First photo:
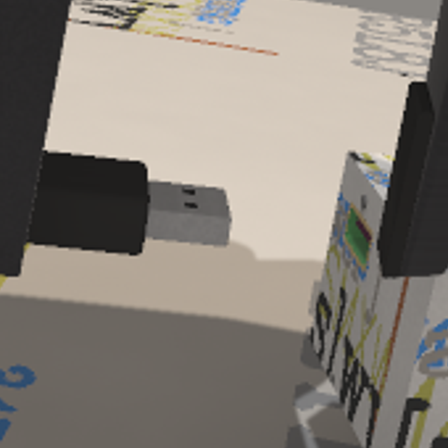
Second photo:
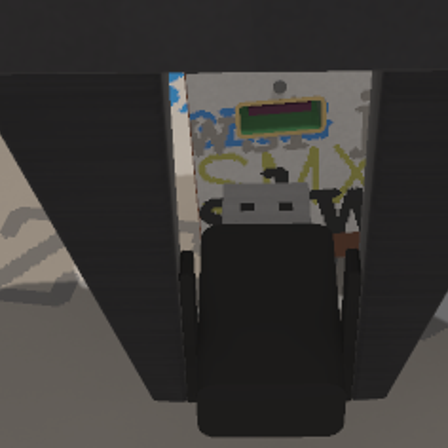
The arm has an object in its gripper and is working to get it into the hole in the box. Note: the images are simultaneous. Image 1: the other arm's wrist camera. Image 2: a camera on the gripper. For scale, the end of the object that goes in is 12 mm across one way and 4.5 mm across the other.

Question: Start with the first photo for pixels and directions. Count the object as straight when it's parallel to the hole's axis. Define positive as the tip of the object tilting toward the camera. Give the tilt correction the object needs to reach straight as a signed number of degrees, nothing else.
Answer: -4
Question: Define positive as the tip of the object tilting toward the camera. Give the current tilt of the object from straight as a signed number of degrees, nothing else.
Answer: 4
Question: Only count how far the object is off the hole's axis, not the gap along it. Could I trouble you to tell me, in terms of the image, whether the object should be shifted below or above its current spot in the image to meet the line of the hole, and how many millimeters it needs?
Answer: Below, 1.1 mm
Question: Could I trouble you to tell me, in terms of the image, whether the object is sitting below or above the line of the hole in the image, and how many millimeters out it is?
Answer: Above, 1.1 mm
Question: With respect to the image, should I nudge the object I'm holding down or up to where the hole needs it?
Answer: down
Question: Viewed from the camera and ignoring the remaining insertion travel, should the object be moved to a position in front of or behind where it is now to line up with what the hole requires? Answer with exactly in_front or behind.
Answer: in_front
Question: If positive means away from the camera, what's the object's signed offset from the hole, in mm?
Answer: +3.8 mm
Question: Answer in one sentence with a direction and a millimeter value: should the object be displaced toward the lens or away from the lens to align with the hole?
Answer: It should be displaced 3.8 mm toward the lens.
